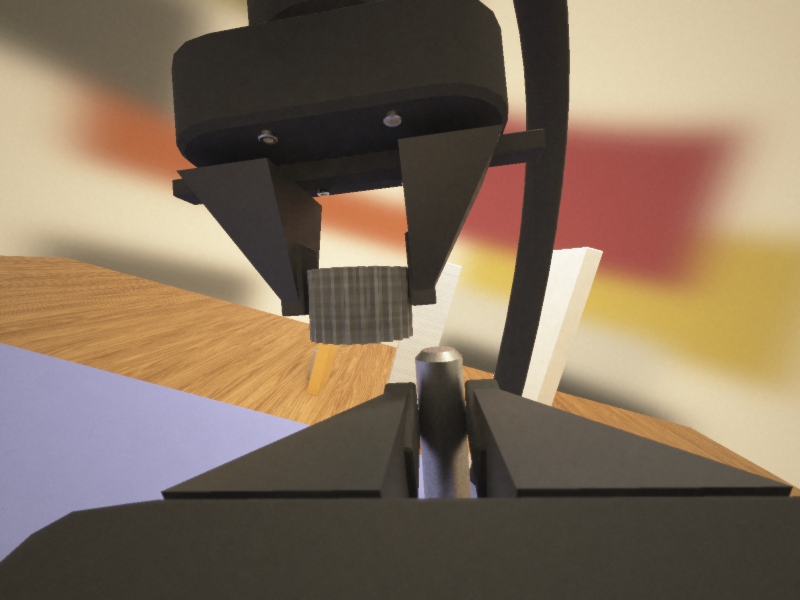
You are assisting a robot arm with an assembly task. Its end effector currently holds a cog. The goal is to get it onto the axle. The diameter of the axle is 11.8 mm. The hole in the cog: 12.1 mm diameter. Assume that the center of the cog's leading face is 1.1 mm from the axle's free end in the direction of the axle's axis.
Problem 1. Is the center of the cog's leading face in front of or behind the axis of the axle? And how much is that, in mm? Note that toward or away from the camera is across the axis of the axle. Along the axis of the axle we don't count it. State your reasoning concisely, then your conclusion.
Leading end at (362, 336), axle at (437, 349)
Gap along the axis ≈ 1.1 mm
Pushed straight on, it lands at (362, 339)
Its miss has a component of 14.7 px away from the viewer
Scale that way ≈ 0.58 px/mm
Offset = 14.7 / 0.58 = 25.3 mm
=> behind, 25.3 mm
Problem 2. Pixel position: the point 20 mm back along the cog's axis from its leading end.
(360, 275)
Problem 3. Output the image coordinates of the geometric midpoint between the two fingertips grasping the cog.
(362, 310)
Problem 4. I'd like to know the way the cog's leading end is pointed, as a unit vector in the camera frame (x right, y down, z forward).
[0.04, 1.00, 0.03]
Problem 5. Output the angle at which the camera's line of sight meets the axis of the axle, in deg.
79°
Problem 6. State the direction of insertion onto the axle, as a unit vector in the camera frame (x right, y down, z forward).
[0.07, 1.00, 0.04]
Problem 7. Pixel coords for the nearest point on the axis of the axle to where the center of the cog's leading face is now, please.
(437, 345)
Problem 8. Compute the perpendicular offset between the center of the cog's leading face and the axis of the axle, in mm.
33.0 mm
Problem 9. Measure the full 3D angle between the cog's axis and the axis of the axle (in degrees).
2°
